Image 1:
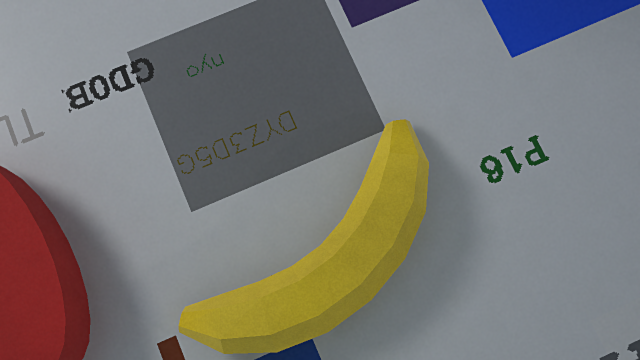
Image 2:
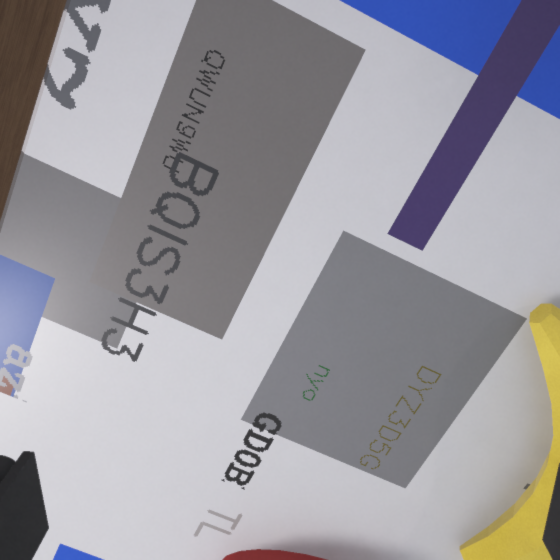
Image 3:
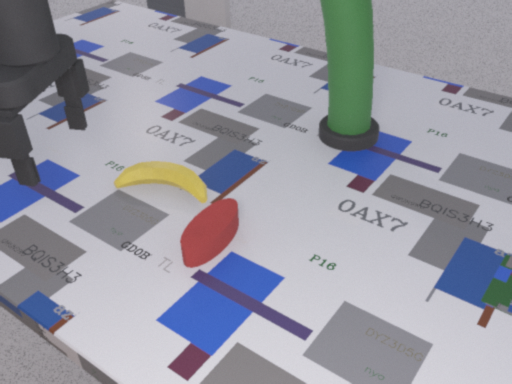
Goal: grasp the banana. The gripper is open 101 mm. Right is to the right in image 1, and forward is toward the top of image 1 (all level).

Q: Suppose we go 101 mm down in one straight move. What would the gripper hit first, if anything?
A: Nothing
